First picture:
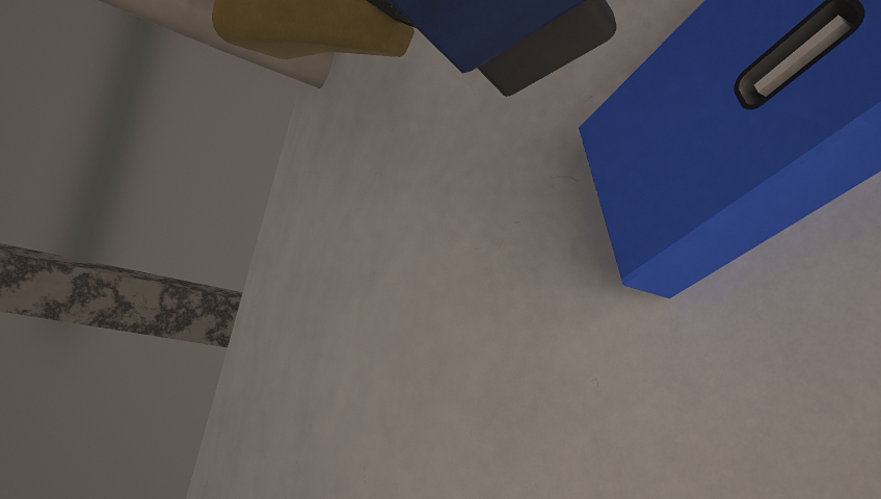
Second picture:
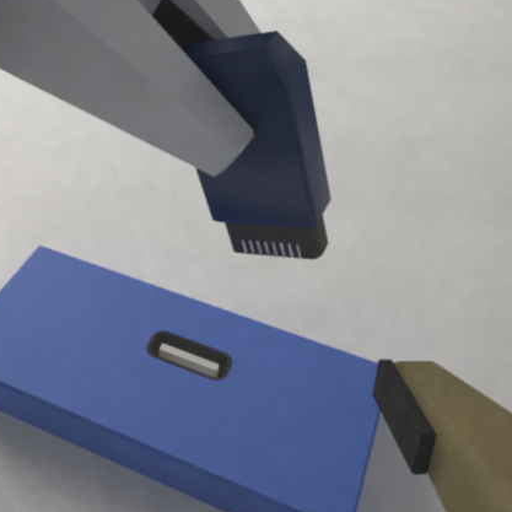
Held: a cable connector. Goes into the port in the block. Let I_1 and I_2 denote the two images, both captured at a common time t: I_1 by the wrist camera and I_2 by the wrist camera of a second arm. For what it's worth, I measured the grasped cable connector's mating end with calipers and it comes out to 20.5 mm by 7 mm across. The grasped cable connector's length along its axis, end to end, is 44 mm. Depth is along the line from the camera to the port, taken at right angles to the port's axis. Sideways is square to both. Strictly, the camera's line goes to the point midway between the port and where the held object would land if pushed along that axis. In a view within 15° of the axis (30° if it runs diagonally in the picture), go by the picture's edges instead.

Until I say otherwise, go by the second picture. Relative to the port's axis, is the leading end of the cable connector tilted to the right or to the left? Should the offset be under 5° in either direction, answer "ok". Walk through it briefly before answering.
Leading end at (279, 246)
30 mm back along its center line: (246, 120)
If it were straight, that would be at (304, 125)
The difference has a component of 57.6 px to the left
At about 5.57 px/mm, that's 57.6 / 5.57 = 10.3 mm
Its rear end leans asin(10.3 / 30) = 20° that way, so its leading end points to the right
Answer: right

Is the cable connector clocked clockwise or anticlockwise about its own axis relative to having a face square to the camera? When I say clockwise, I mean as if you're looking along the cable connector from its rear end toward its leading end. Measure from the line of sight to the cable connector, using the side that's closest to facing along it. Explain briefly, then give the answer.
Across its leading end, its midline runs from (236, 243) to (325, 250)
Square to the camera, that would run from (232, 258) to (327, 234)
So it's rolled about 30° clockwise
Answer: clockwise

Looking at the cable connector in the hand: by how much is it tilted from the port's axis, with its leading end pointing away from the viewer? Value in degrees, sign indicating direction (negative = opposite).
-6

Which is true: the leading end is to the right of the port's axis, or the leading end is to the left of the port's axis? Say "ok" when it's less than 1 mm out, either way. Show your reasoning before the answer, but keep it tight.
Leading end at (279, 246), port at (188, 354)
Gap along the axis ≈ 41.7 mm
Pushed straight in, it lands at (255, 360)
Its miss has a component of 66.6 px to the right
Scale that way ≈ 3.8 px/mm
Offset = 66.6 / 3.8 = 17.5 mm
Answer: right

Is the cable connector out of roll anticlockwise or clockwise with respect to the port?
clockwise

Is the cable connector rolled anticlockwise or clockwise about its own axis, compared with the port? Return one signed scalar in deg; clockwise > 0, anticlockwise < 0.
5
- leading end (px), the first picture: (555, 55)
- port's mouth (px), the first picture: (793, 53)
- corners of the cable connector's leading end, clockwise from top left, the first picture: (500, 72), (612, 5), (619, 35), (503, 101)
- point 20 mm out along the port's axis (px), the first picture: (718, 6)
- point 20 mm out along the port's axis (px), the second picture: (192, 306)
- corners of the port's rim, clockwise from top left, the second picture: (158, 331), (231, 358), (220, 380), (147, 351)
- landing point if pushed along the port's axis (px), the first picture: (726, 139)

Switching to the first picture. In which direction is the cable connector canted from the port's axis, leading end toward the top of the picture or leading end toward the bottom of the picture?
down

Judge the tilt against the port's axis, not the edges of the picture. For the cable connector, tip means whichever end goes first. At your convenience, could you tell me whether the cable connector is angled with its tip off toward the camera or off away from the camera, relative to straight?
Away

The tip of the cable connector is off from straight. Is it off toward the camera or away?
away
